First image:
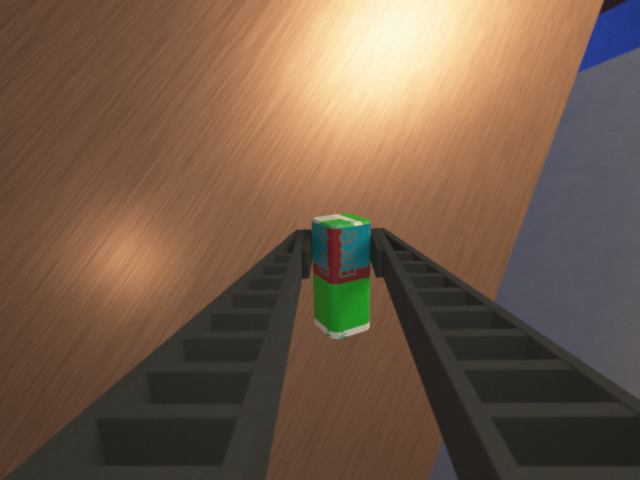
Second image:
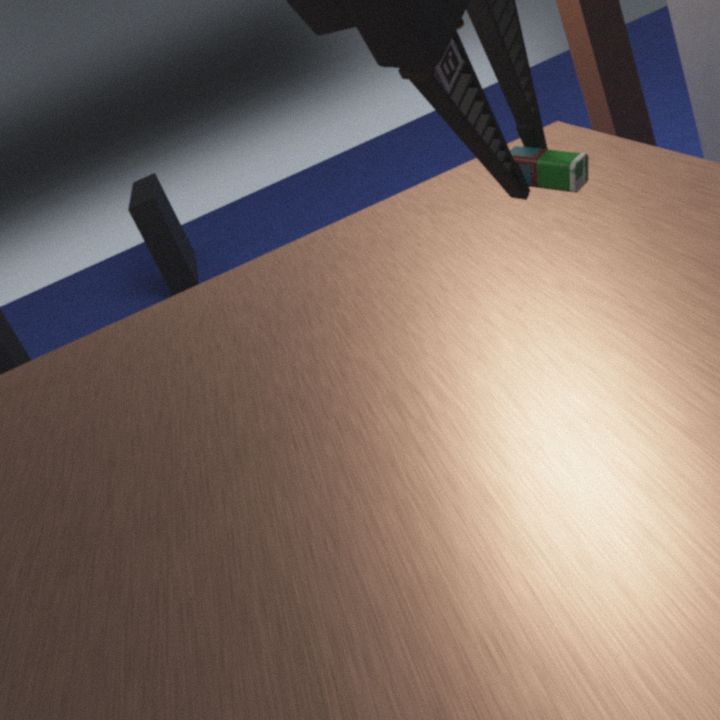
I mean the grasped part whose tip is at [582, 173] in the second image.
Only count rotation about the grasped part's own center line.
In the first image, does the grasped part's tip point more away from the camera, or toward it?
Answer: Away

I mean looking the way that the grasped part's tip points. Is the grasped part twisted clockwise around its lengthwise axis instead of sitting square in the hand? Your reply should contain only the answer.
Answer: No
